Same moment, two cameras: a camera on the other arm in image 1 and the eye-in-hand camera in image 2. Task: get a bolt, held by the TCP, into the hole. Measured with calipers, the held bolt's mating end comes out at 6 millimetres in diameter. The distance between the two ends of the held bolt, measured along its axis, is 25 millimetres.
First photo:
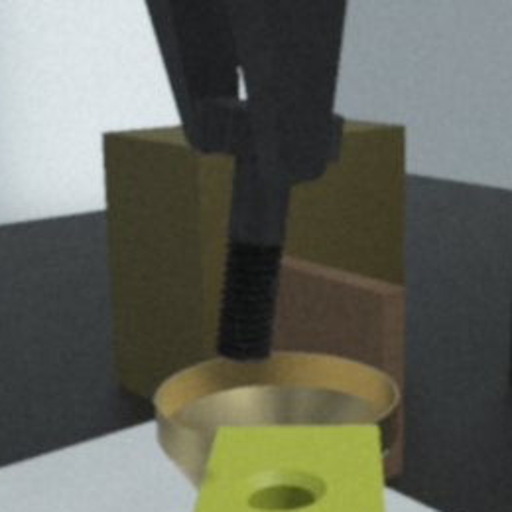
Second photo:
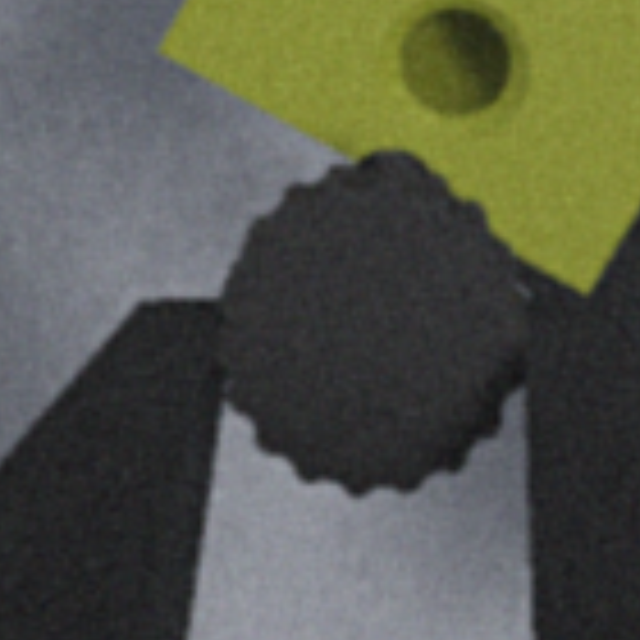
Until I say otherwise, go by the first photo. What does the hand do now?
Swing the bolt's rear end 8.3° left, pivoting on its tip. Move the bolt 3.4 mm right and 1.4 mm towards the camera. Then guide it straight in.
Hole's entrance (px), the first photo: (280, 489)
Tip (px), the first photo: (242, 353)
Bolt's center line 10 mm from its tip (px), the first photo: (253, 258)
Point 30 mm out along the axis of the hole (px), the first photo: (271, 204)
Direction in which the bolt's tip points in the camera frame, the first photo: [-0.13, 0.97, 0.23]
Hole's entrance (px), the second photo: (454, 68)
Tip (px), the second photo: (390, 198)
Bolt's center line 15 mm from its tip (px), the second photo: (379, 275)
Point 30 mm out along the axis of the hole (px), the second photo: (416, 272)
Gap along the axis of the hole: 14.5 mm
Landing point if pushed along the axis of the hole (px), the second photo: (411, 107)
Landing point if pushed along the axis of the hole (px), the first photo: (248, 484)
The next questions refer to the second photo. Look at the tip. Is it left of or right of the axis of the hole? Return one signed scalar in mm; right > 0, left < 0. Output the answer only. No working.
-2.1
